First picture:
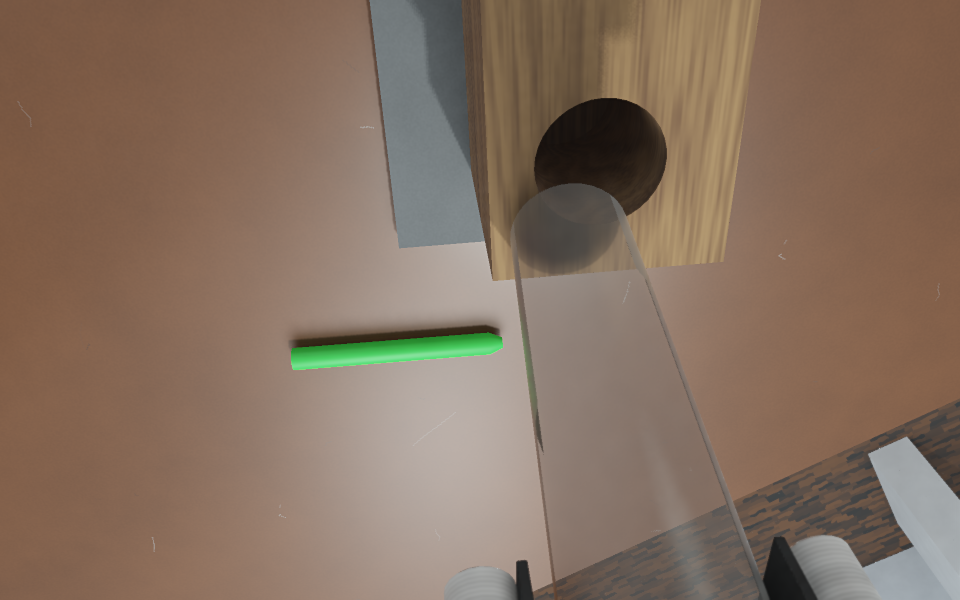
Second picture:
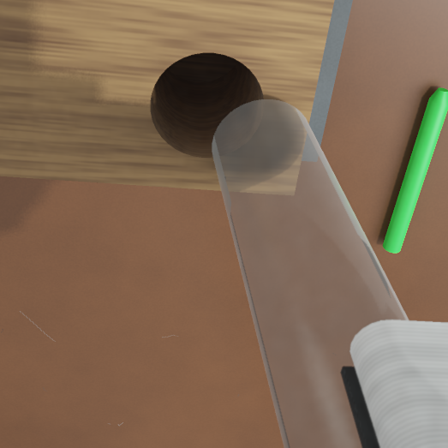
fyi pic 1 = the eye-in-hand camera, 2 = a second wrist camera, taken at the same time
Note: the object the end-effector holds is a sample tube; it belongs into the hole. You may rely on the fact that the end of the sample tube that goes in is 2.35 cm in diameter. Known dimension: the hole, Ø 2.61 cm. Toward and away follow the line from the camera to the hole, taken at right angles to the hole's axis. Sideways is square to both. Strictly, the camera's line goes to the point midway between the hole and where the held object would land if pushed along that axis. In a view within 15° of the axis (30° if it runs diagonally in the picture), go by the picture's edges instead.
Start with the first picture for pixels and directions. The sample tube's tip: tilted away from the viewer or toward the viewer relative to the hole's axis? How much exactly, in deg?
Toward, 3 degrees
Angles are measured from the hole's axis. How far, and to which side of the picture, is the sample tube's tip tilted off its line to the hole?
5° to the right
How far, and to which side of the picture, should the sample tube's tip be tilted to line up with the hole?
5° to the left
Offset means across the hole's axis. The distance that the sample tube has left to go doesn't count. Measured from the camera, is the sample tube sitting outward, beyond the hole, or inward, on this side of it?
Outward
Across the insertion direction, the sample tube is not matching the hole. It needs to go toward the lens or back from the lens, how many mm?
Toward the lens, 9.2 mm.
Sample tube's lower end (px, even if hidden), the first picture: [568, 233]
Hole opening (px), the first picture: [600, 164]
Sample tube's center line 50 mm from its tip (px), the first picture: [612, 413]
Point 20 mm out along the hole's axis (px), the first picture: [626, 207]
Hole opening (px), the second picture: [207, 107]
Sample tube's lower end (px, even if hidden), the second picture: [261, 142]
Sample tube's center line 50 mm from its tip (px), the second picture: [316, 292]
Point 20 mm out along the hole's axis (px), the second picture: [212, 148]
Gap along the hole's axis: 0.25 cm
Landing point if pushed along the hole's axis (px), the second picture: [260, 137]
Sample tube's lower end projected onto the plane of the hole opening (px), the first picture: [566, 228]
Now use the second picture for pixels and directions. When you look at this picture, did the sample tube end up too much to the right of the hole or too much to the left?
right
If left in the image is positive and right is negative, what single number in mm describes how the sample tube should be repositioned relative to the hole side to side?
+10.7 mm
